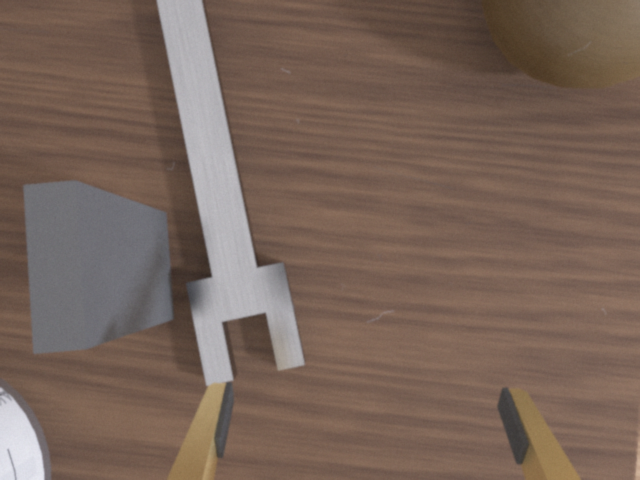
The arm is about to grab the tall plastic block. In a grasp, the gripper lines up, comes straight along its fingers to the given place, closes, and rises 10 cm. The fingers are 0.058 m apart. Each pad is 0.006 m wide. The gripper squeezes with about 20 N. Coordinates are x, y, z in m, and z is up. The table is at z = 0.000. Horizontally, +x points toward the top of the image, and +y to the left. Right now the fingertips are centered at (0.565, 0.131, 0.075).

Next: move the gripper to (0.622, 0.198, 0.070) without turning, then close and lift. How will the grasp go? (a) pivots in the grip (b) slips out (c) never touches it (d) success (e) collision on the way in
c
